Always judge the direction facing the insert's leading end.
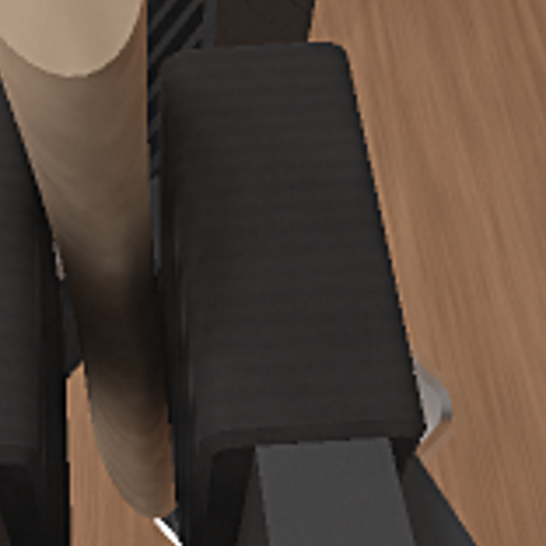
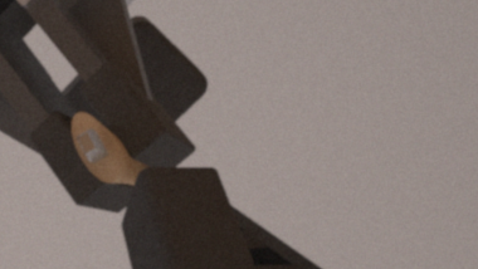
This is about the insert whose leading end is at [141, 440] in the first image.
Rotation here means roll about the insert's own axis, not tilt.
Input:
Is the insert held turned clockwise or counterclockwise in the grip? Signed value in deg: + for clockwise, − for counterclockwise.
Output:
8.6
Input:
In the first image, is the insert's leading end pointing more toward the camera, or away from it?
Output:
Away
